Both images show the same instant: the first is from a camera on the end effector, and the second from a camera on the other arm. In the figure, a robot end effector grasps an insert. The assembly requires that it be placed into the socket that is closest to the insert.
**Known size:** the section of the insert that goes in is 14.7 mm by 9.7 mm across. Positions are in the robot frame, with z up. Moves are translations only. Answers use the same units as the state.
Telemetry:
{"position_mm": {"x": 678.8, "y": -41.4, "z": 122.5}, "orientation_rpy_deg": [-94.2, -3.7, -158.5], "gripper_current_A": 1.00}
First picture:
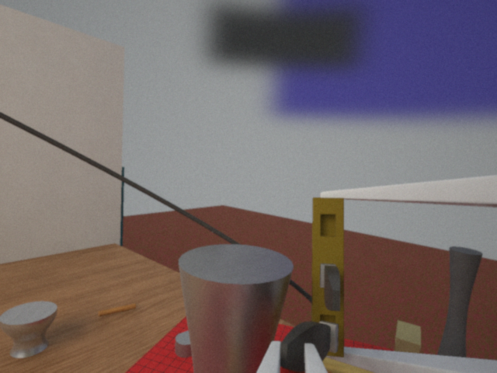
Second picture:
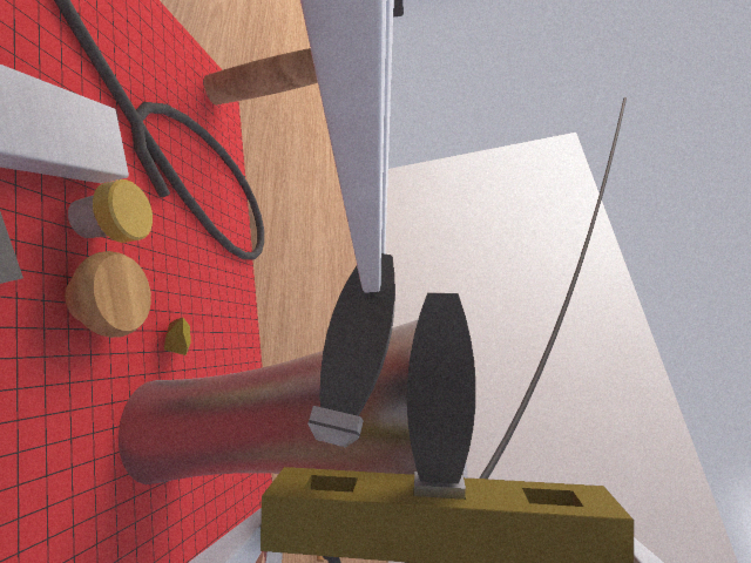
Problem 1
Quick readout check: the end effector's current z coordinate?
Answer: 122.5
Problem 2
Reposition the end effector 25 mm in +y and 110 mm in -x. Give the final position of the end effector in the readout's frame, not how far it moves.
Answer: {"x": 568.8, "y": -16.4, "z": 122.5}
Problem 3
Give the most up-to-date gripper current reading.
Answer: 1.00 A
